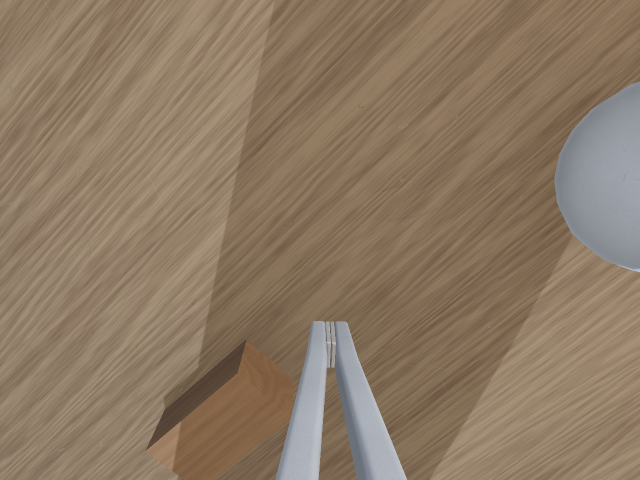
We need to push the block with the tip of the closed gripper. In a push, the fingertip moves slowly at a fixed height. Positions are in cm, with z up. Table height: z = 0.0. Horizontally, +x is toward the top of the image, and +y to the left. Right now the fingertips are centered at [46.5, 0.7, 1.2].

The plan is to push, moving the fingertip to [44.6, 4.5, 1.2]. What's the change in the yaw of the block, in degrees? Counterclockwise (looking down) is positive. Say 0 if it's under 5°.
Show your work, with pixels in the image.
The push goes from [329, 333] to [244, 370].
In the image, it goes mostly left.
The center of mass is at [223, 413].
The push's line passes above the center of mass.
Pushing left, above the center of mass, turns it counterclockwise.
Answer: 14
